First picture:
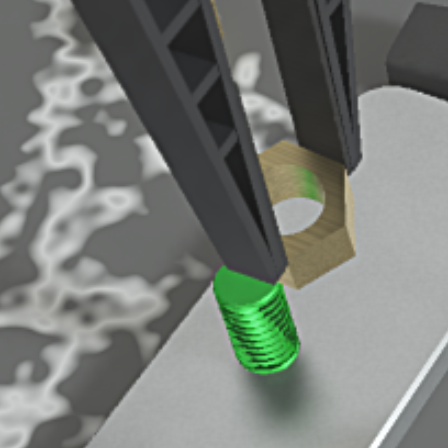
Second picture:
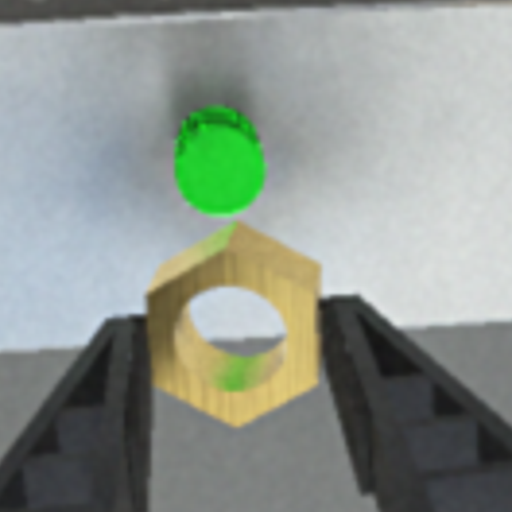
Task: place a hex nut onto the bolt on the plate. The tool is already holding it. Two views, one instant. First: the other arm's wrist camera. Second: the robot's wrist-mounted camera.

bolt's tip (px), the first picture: x=245, y=280
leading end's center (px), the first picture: x=296, y=231
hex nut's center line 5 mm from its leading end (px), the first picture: x=289, y=213
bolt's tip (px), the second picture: x=220, y=172
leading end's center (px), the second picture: x=242, y=306
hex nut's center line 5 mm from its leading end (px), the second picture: x=236, y=325
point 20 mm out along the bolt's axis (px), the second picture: x=225, y=213
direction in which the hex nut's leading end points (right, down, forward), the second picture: [0.11, -0.31, 0.95]
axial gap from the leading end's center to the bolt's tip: 14.4 mm
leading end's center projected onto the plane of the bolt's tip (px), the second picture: x=237, y=270
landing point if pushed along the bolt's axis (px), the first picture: x=315, y=298
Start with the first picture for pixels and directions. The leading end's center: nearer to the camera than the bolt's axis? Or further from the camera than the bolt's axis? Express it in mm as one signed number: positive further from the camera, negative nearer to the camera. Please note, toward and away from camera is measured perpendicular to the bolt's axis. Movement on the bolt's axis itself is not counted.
-6.6
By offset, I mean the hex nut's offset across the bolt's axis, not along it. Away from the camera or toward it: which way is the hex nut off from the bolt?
toward
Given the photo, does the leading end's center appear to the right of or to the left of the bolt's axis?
right
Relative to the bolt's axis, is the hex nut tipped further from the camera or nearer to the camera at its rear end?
nearer
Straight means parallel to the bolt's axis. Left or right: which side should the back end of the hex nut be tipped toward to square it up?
Right
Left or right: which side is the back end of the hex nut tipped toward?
Left
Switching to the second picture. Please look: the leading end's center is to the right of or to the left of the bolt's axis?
right
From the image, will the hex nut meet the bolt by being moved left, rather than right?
Yes
